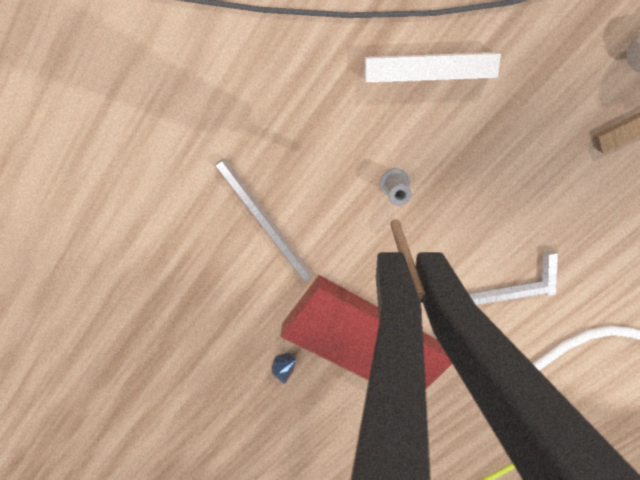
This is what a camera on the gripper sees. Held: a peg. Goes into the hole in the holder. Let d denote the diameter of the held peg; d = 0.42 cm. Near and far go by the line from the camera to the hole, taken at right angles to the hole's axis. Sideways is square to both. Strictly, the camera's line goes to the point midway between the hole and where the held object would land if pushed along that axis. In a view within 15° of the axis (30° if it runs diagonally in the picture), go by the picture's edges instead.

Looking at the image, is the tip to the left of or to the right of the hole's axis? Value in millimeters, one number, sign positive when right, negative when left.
-6.6
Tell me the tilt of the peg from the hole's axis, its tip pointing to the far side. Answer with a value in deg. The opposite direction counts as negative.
-2
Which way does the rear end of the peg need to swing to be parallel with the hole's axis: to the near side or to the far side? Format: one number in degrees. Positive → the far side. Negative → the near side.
-2
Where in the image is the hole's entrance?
x=400, y=195
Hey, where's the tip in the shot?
x=395, y=223
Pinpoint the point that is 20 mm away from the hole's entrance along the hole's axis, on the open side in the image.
x=407, y=212
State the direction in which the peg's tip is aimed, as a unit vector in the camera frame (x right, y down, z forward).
[0.00, -0.49, 0.87]
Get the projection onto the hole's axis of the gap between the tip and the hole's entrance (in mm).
30.0
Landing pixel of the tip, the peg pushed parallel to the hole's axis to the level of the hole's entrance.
x=385, y=196
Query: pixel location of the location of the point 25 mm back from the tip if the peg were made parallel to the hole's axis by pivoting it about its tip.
x=405, y=253
